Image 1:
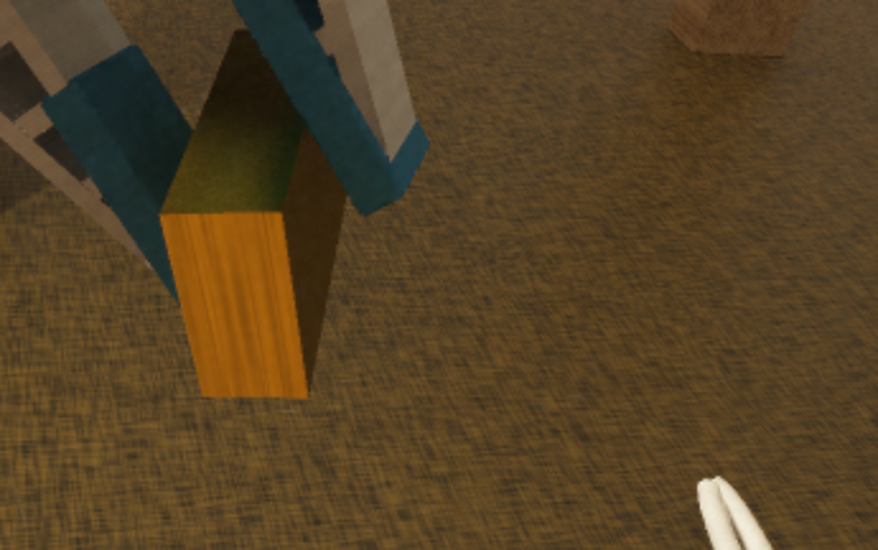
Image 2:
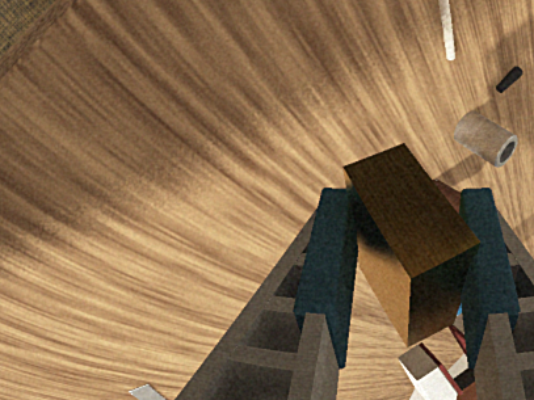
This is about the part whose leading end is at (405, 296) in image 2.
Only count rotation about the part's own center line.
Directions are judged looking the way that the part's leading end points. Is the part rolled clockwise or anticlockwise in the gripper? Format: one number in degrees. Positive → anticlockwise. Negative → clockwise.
29
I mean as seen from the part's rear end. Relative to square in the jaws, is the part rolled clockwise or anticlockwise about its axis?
Anticlockwise
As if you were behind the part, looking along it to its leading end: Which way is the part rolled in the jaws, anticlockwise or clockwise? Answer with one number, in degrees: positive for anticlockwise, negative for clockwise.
29
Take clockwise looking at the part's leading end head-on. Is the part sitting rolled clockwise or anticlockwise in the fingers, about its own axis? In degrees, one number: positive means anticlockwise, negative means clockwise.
-29
